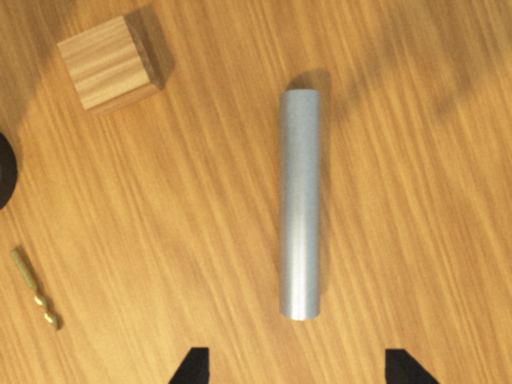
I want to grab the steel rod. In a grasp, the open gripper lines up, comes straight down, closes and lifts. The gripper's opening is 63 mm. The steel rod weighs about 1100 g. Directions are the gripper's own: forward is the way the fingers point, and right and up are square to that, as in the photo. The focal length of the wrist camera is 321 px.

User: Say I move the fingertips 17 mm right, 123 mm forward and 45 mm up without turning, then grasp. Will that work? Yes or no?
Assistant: No
